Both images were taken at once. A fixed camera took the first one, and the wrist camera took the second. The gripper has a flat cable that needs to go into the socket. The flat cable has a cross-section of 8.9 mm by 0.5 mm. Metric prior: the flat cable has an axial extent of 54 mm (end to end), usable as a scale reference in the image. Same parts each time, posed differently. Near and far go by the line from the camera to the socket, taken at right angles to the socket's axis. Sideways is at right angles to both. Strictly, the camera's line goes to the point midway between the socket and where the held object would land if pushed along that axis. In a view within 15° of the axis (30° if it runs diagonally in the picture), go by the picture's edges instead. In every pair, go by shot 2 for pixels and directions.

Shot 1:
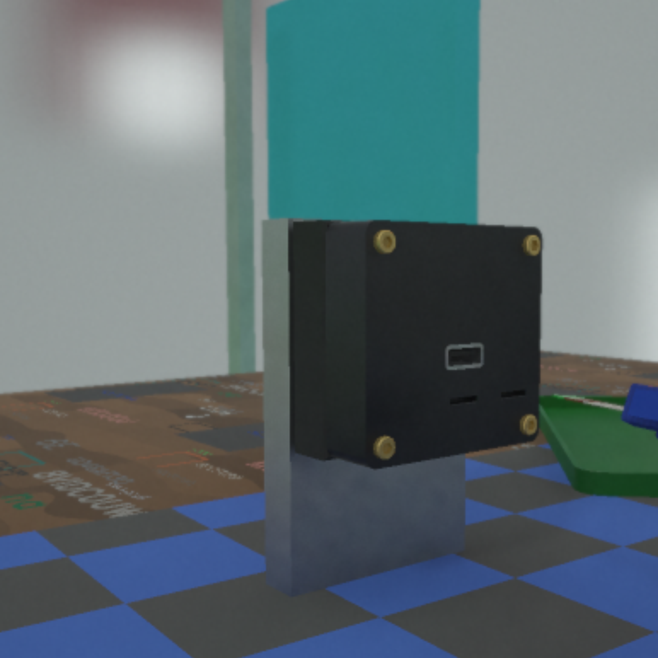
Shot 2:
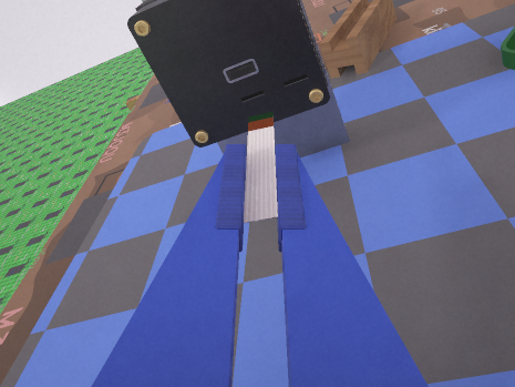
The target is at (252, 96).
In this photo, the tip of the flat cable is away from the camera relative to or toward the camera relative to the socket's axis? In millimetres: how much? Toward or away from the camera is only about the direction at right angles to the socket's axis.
toward, 6.4 mm

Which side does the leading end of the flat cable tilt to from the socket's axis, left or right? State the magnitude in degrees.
left, 1 deg

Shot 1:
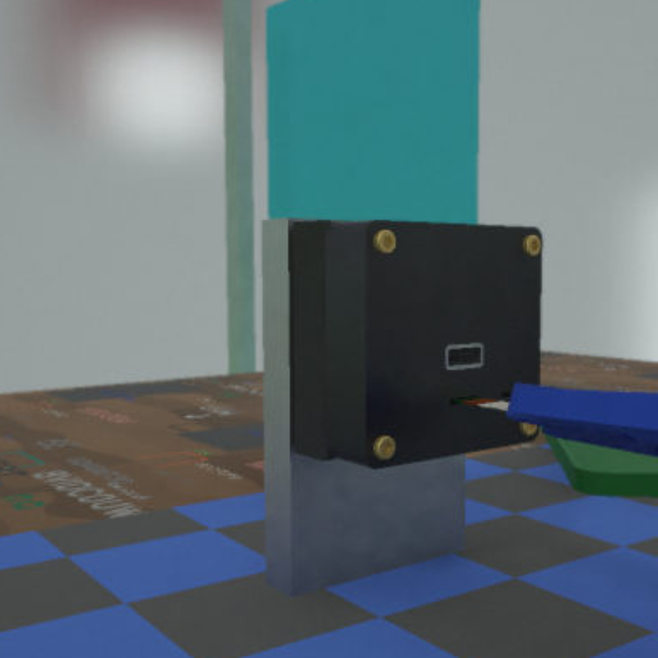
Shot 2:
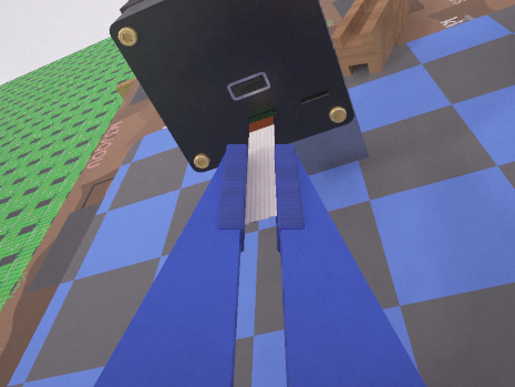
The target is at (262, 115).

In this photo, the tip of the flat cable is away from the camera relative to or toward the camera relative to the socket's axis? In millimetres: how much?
toward, 0.3 mm

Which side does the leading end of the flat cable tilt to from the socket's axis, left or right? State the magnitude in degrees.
0 deg

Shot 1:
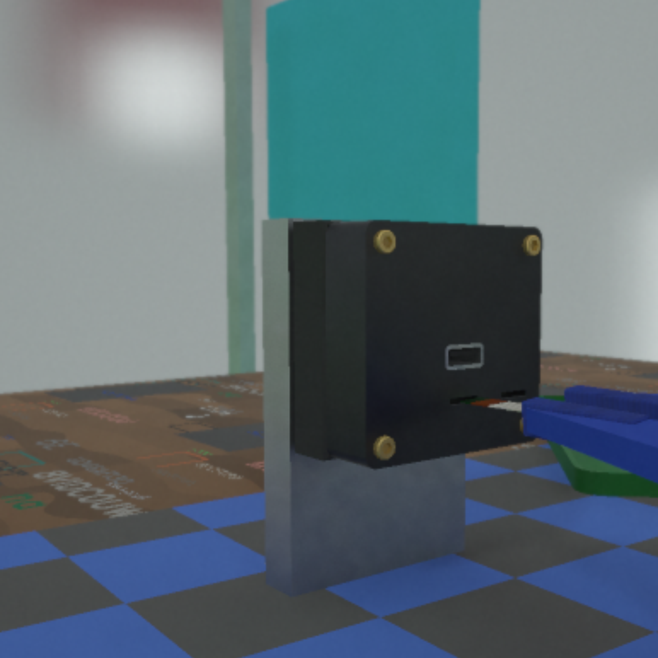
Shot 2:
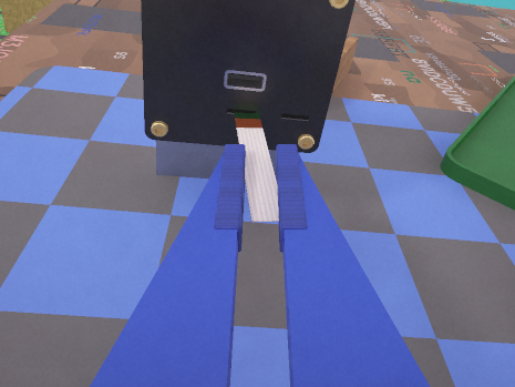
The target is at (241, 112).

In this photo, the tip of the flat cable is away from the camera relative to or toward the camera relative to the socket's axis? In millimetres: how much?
away, 0.2 mm

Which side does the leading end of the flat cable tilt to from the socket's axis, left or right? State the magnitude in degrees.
left, 5 deg

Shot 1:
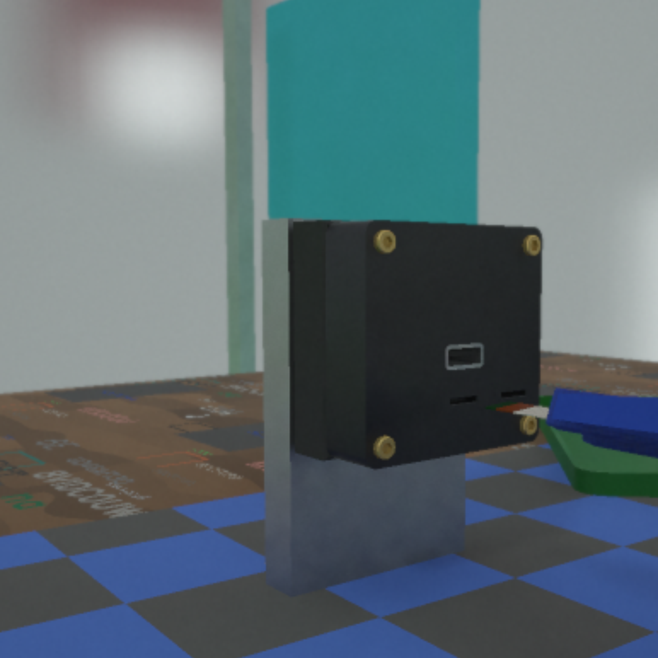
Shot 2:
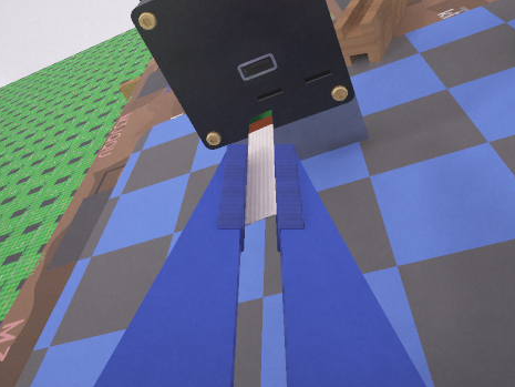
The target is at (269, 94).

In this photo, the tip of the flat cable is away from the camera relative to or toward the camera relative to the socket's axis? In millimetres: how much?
away, 0.2 mm

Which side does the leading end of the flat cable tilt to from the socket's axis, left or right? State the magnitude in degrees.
0 deg

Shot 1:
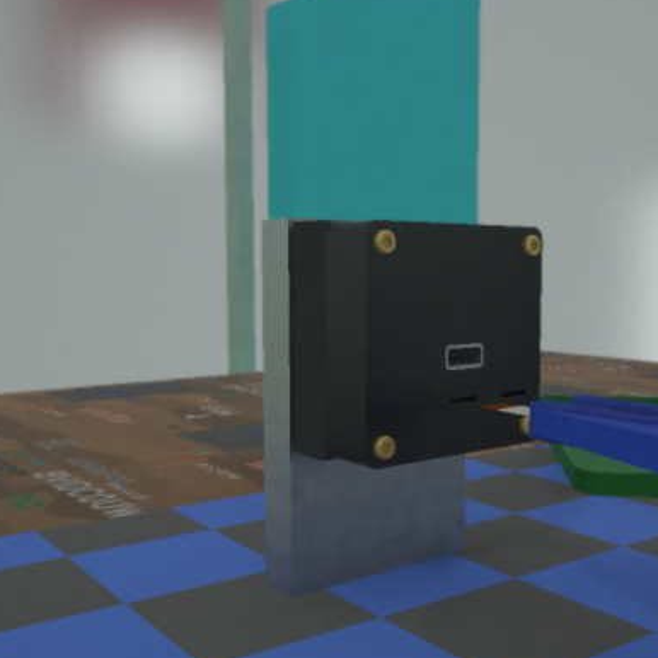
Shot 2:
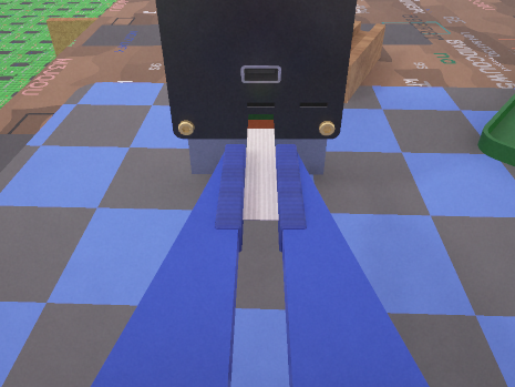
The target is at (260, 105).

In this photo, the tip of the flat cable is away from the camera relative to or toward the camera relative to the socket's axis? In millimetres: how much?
0.0 mm

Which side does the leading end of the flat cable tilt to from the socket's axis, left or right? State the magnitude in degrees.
0 deg

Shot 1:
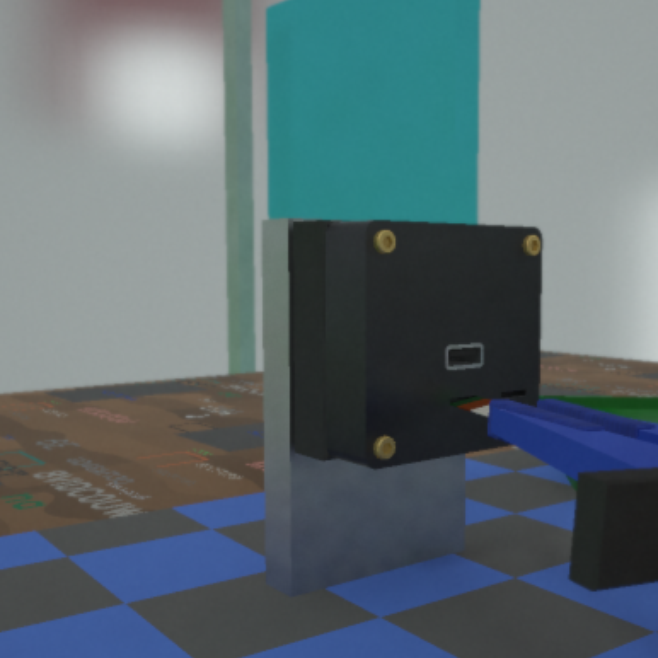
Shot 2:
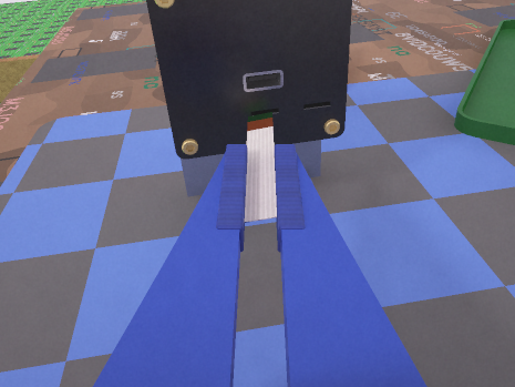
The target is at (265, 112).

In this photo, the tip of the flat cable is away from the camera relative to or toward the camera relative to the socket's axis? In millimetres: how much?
toward, 1.1 mm

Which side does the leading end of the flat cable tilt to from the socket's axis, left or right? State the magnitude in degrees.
right, 11 deg
